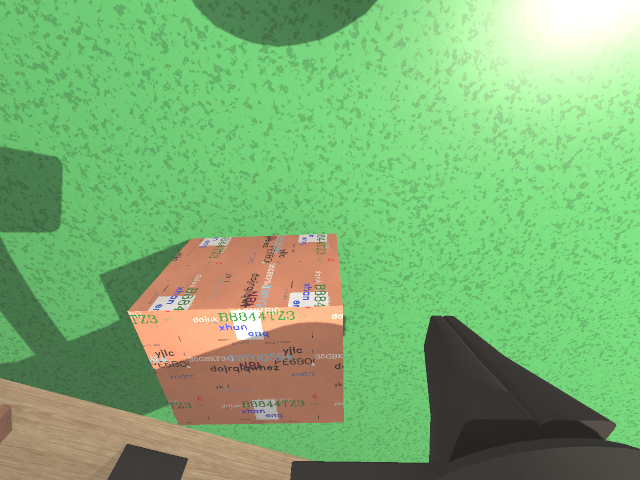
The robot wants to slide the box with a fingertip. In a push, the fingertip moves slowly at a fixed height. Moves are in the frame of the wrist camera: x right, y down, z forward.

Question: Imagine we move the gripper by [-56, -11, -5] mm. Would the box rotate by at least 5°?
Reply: Yes

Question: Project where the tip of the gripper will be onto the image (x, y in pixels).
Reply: [294, 307]

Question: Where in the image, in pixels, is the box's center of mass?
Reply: [262, 323]

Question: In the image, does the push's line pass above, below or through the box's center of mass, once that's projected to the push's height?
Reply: Above it

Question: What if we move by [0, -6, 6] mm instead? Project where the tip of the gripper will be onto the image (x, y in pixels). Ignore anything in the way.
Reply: [432, 311]

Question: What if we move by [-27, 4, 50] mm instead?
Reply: [354, 310]

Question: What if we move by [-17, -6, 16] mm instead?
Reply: [385, 305]

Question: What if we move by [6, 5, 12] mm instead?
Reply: [439, 332]

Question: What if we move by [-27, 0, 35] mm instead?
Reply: [359, 309]

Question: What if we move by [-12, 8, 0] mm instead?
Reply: [407, 350]
